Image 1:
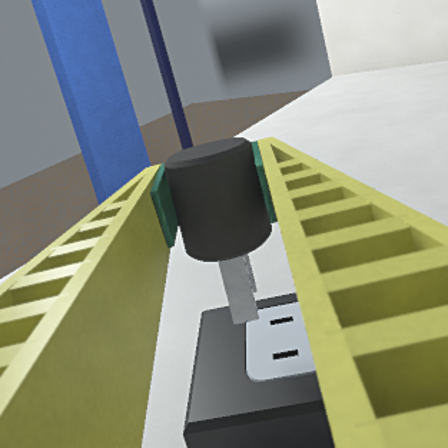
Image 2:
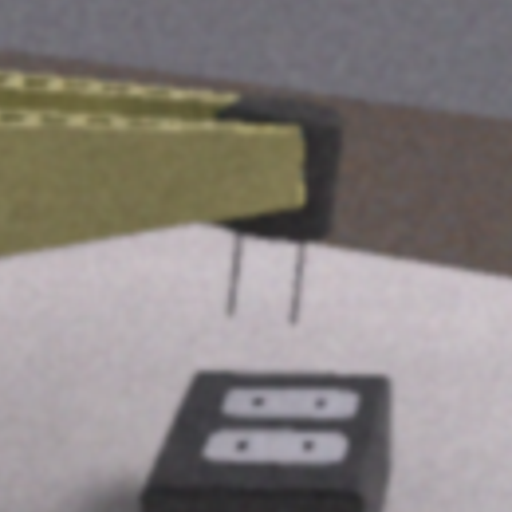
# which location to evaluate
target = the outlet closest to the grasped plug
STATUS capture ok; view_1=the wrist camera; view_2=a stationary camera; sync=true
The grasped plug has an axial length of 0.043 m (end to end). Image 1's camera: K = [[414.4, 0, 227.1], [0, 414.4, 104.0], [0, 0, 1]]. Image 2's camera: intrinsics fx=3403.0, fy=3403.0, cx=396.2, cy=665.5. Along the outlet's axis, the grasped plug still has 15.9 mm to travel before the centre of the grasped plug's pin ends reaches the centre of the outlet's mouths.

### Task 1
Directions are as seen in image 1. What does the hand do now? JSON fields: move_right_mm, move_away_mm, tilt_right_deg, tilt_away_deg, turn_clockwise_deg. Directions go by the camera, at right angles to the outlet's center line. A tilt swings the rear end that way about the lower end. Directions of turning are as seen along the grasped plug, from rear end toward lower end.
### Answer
{"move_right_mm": 7.5, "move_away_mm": 5.0, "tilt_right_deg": -1, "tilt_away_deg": -7, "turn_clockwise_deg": 3}
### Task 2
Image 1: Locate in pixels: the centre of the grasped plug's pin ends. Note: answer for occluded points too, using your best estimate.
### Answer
(246, 306)
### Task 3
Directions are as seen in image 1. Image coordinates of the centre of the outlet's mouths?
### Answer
(283, 336)
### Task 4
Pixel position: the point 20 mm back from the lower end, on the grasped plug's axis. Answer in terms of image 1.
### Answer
(228, 233)
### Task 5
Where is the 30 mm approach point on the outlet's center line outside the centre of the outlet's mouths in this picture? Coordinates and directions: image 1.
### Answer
(258, 240)
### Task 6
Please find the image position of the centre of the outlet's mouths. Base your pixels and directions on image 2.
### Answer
(289, 402)
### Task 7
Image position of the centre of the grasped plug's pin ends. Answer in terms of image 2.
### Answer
(262, 317)
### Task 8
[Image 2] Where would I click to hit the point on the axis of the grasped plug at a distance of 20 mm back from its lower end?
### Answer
(273, 219)
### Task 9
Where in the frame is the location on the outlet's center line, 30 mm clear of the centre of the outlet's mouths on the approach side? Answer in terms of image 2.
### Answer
(288, 255)
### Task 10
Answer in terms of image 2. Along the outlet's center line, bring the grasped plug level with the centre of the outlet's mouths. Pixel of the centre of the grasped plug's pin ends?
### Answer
(262, 393)
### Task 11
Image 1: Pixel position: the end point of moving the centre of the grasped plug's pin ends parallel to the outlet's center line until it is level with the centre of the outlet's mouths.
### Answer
(260, 358)
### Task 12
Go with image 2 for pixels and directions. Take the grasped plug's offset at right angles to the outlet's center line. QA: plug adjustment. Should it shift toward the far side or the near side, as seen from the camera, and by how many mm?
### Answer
Near side, 7.3 mm
